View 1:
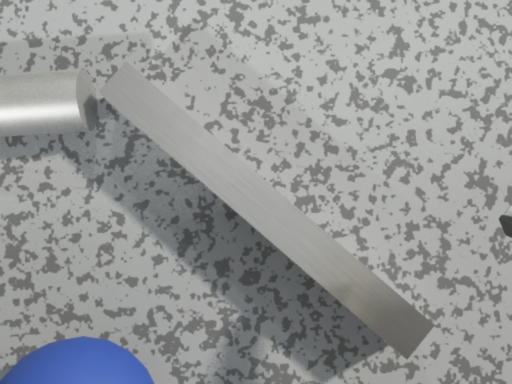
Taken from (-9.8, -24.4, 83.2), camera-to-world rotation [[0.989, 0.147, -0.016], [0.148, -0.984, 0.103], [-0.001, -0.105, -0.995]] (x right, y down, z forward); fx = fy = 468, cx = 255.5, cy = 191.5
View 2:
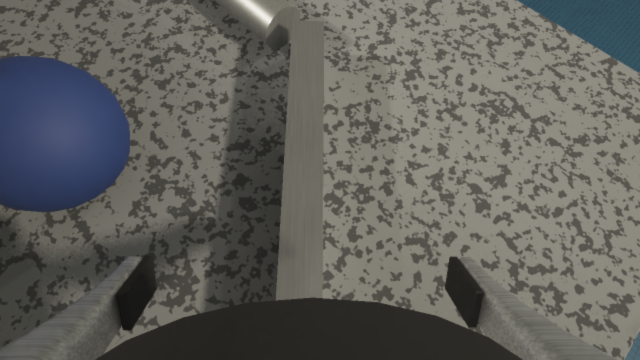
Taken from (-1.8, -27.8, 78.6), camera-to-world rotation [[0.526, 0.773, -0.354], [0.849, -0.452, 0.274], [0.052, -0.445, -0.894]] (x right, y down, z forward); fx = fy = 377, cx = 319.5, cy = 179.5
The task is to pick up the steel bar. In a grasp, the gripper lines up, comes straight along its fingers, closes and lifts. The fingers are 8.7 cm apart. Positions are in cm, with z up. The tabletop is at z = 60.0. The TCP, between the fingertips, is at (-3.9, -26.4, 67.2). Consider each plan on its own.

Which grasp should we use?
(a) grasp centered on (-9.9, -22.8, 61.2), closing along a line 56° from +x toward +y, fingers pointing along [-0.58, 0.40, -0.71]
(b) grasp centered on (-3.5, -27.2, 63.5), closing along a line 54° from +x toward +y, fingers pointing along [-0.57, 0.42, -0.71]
(a)

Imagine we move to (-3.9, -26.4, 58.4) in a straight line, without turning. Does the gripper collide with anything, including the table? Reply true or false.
true
